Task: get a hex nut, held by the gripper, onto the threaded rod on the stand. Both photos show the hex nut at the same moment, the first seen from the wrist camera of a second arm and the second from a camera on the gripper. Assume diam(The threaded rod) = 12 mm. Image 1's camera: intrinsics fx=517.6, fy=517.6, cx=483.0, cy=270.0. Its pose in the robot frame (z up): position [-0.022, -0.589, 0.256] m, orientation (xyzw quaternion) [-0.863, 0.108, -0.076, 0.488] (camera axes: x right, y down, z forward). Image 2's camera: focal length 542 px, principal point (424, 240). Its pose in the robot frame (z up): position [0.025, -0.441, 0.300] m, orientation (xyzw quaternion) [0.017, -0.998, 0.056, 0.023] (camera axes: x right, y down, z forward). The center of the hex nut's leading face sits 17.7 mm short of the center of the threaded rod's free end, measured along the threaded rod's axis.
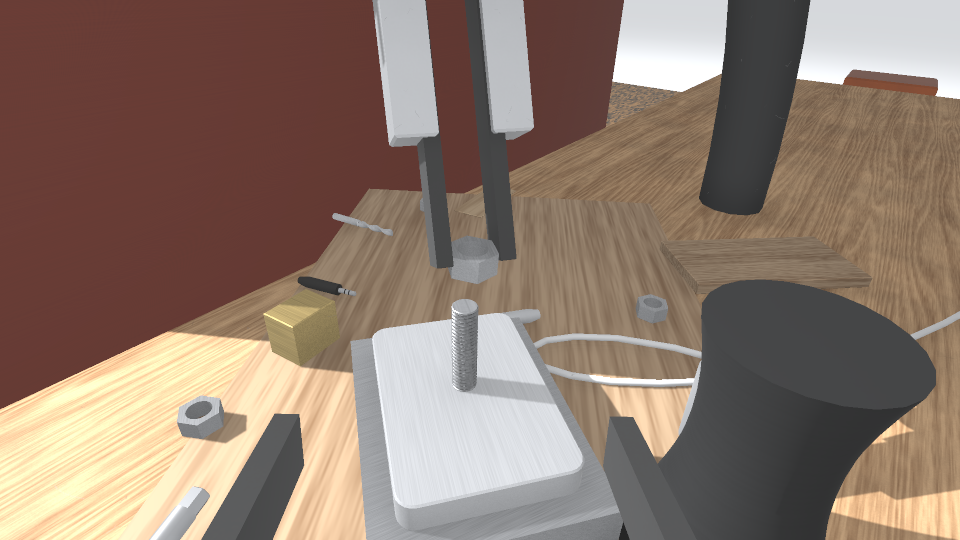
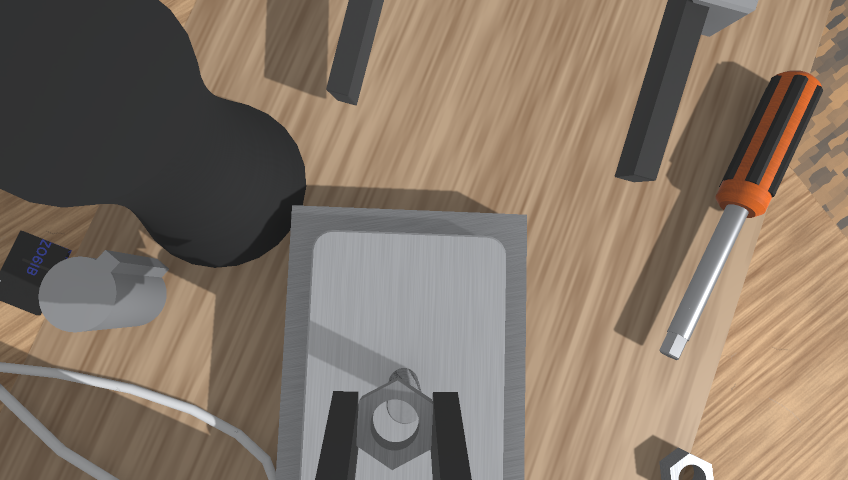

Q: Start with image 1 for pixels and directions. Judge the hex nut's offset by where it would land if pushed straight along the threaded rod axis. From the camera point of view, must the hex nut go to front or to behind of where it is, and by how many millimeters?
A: To front, 1.0 mm

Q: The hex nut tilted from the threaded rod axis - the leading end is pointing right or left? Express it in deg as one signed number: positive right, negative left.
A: -2
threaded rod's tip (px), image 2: (405, 405)
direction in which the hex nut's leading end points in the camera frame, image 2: [-0.02, 0.16, 0.99]
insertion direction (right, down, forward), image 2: [-0.05, 0.11, 0.99]
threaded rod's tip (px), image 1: (464, 305)
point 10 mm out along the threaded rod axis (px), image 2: (405, 411)
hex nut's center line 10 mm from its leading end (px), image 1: (472, 249)
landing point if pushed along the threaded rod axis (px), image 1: (471, 304)
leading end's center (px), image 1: (471, 269)
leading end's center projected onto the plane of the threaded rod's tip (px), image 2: (396, 405)
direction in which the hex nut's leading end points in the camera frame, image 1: [-0.06, 0.84, 0.54]
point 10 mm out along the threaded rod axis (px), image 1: (465, 286)
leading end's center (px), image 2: (395, 418)

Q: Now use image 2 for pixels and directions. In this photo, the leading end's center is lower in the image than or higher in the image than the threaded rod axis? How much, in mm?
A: lower, 0.2 mm
